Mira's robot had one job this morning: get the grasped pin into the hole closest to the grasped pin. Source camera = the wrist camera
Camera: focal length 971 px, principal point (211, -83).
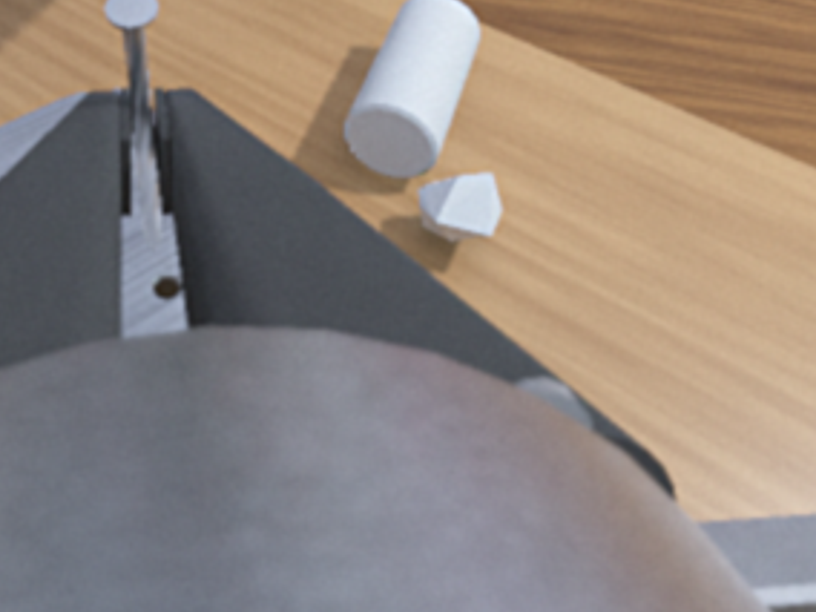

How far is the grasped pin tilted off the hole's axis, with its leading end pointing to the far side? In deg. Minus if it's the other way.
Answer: 9
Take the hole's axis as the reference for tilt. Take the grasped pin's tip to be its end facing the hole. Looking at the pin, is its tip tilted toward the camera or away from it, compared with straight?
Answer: away
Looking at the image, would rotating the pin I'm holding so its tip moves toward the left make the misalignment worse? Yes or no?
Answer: No
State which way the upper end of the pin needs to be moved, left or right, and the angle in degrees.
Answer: Right, 3 degrees
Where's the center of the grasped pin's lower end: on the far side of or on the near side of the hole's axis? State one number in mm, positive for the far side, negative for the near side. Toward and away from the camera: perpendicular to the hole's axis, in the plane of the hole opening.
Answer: -0.1
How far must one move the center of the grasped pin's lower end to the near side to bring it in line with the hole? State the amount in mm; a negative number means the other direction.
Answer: -0.1
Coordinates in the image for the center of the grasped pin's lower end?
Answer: (154, 250)
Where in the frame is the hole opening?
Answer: (166, 286)
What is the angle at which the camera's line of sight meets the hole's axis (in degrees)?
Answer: 36 degrees
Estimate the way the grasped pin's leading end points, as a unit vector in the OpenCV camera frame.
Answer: [0.01, 0.74, 0.67]
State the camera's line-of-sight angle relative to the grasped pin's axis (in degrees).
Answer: 29 degrees
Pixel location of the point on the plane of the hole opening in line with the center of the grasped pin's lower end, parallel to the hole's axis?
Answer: (153, 287)
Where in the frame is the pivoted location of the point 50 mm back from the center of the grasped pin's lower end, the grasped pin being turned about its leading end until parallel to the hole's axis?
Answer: (157, 58)
